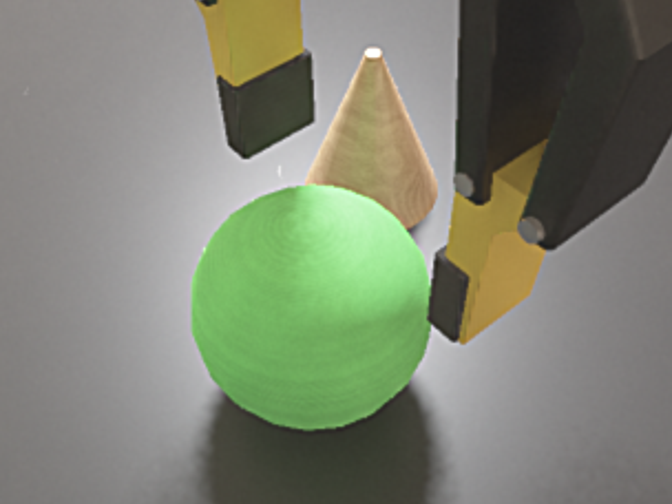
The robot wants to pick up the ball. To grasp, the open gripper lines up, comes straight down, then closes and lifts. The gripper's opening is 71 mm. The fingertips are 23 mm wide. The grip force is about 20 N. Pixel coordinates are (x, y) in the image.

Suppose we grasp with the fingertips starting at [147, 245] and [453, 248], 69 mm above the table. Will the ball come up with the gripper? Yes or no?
No
